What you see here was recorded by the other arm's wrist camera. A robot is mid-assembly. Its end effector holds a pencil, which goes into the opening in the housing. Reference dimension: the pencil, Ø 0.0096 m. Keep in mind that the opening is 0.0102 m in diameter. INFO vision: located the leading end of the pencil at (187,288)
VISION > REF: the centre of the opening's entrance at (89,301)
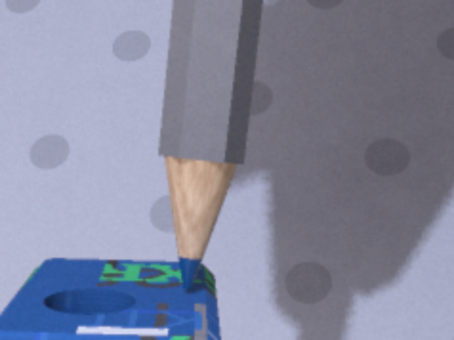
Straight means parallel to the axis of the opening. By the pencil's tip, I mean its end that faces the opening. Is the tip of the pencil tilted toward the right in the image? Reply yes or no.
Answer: no
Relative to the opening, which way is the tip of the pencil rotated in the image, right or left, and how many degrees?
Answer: Left, 5 degrees
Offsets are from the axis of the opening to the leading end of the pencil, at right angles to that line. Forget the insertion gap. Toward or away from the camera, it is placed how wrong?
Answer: Too far away from the camera
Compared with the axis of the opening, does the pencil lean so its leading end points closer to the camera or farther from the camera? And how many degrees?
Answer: closer, 5 degrees
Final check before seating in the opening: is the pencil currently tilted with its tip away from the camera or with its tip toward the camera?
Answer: It is tilted with its tip 5° toward the camera.
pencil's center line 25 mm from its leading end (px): (211,62)
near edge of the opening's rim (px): (87,314)
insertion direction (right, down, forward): [-0.03, 0.95, 0.30]
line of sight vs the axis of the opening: 74 degrees
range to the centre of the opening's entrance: 9.0 cm
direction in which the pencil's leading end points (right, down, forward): [-0.11, 0.97, 0.20]
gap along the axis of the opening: 0.0007 m
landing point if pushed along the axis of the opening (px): (187,294)
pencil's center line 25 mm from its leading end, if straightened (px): (193,60)
